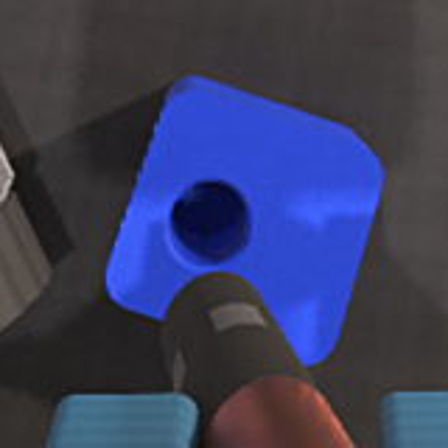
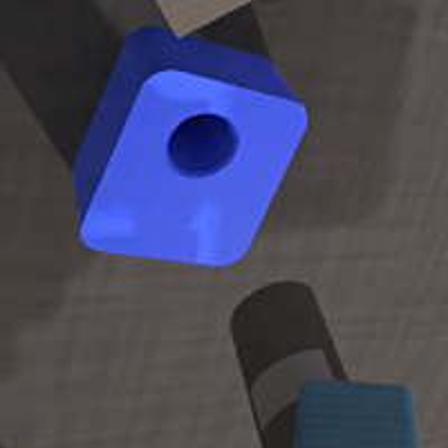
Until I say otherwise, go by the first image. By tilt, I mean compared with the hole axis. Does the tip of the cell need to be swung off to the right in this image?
Yes.
